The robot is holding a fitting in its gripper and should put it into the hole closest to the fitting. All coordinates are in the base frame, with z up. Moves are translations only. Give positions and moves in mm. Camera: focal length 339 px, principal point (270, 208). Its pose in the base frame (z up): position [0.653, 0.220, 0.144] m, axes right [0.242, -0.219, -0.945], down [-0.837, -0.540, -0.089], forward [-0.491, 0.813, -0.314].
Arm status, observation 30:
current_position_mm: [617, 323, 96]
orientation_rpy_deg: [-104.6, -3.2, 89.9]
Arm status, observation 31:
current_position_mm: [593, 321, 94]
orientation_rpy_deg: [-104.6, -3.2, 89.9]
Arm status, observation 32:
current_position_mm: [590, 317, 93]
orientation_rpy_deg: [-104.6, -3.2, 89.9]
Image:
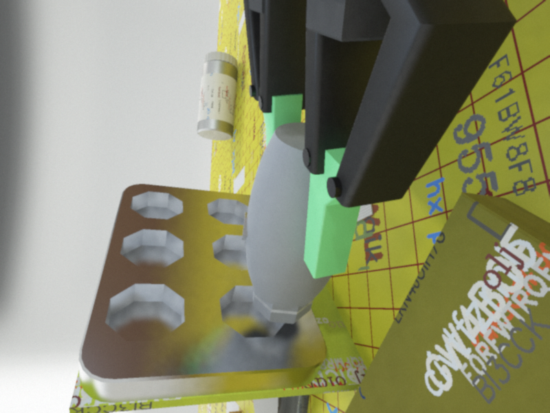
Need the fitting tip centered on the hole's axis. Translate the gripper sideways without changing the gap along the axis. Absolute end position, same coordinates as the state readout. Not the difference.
[590, 316, 105]
